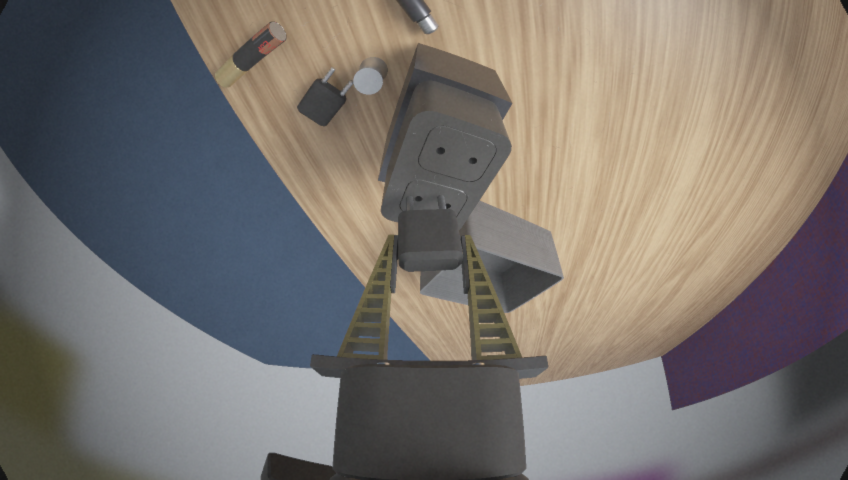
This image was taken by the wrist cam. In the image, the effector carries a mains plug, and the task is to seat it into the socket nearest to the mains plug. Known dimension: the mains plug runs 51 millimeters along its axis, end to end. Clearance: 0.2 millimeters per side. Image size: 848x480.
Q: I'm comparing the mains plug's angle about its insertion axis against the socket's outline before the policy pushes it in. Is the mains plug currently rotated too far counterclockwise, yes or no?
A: Yes.
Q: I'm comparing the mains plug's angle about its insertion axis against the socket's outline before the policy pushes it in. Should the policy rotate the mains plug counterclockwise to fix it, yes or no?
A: No.
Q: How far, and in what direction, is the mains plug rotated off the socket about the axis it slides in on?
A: 18 degrees counterclockwise
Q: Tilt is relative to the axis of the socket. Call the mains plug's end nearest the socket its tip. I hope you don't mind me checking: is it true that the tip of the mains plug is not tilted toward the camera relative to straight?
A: Yes
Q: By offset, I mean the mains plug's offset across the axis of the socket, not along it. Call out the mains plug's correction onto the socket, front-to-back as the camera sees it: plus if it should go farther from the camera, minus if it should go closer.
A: +5.5 mm
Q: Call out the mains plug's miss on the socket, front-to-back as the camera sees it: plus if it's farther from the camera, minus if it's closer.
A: -5.5 mm
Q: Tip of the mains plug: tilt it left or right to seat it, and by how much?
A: Right by 4°
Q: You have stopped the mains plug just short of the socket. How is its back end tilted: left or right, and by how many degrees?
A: Right, 4°
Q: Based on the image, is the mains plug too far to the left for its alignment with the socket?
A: Yes
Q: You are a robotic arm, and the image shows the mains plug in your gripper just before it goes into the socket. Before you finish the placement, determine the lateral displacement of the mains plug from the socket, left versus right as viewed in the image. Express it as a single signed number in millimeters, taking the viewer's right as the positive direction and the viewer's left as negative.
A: -4.9 mm
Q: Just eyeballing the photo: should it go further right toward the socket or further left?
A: It should go further right.
